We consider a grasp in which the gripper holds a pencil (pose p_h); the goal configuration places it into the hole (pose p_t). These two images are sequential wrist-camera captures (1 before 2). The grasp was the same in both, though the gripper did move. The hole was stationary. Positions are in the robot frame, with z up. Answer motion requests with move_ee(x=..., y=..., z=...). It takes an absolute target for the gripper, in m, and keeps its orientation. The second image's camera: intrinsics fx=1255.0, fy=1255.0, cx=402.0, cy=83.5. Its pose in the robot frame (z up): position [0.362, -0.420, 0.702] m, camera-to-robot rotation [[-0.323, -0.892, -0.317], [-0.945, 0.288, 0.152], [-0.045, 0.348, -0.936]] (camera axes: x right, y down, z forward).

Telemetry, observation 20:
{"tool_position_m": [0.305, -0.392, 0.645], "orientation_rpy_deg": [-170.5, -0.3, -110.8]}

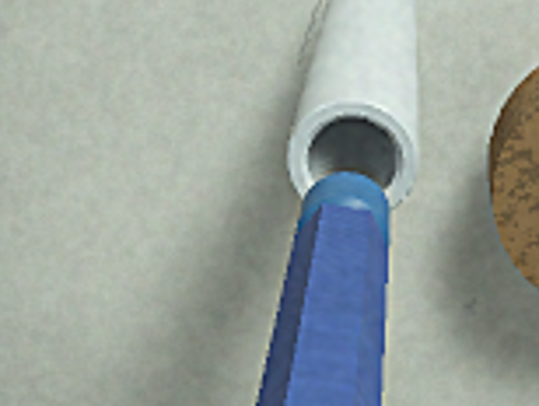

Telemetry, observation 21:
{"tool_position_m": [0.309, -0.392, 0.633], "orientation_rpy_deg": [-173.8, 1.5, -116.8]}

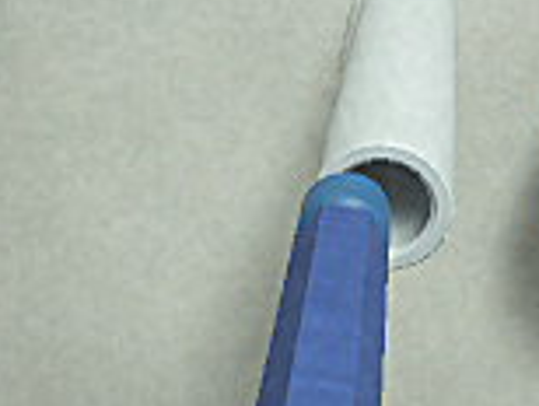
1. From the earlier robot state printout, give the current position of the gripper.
[0.309, -0.392, 0.633]
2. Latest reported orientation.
[-173.8, 1.5, -116.8]
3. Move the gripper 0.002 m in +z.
move_ee(x=0.309, y=-0.392, z=0.635)
